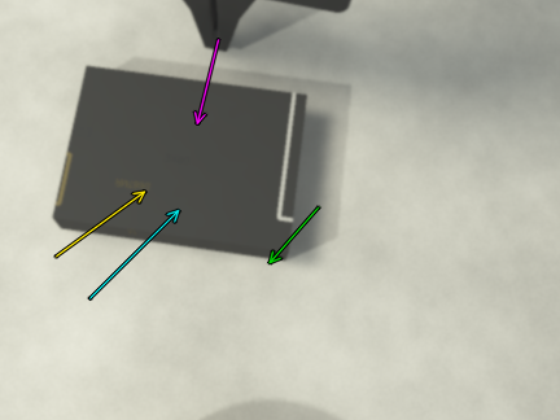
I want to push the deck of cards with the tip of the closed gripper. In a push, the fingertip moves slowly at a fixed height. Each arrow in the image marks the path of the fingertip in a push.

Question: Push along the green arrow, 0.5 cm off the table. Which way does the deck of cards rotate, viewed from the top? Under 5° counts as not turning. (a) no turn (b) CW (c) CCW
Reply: b
